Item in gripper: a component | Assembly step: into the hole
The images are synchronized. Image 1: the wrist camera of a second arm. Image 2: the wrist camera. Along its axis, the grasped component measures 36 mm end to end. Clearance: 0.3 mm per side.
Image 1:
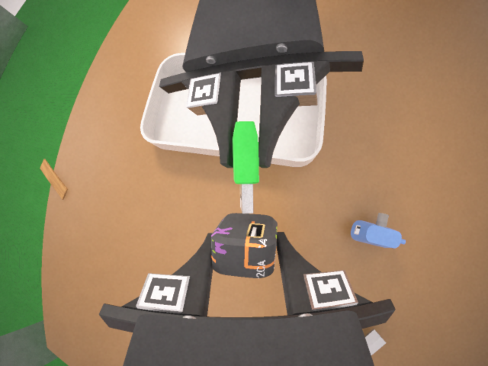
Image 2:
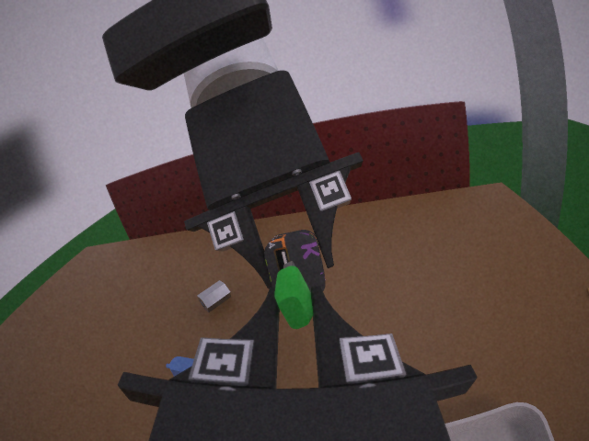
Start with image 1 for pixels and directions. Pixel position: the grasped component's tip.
(246, 210)
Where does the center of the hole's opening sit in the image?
(255, 230)
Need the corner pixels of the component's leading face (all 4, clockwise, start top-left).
(240, 207), (250, 207), (253, 213), (242, 214)
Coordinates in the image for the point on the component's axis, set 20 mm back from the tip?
(245, 162)
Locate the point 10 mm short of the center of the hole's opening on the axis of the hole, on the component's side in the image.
(256, 206)
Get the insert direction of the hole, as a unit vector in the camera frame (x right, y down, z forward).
[-0.02, 0.98, 0.21]
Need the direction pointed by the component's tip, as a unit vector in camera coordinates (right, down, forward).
[0.03, 0.99, 0.11]
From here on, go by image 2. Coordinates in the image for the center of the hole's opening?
(283, 262)
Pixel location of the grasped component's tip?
(293, 273)
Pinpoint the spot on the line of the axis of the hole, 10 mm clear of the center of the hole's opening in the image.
(280, 268)
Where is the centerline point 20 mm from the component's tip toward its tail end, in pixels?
(294, 292)
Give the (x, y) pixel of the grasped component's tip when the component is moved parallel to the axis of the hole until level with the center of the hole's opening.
(294, 269)
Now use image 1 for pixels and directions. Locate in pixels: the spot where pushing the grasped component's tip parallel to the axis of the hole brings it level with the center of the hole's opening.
(246, 225)
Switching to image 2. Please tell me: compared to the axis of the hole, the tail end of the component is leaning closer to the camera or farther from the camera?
farther
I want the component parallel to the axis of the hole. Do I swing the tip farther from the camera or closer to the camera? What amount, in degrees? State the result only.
3° farther
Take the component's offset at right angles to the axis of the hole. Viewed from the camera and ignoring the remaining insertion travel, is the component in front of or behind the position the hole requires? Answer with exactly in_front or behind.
behind
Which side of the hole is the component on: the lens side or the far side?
the far side
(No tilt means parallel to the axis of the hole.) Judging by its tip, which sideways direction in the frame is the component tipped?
Left
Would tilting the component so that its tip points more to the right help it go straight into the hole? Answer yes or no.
yes
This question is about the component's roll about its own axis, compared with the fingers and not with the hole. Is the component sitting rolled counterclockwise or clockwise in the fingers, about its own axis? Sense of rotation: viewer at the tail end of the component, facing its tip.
counterclockwise
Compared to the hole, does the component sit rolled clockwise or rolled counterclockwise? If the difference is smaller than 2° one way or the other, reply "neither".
counterclockwise
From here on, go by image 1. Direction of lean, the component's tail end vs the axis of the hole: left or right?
left
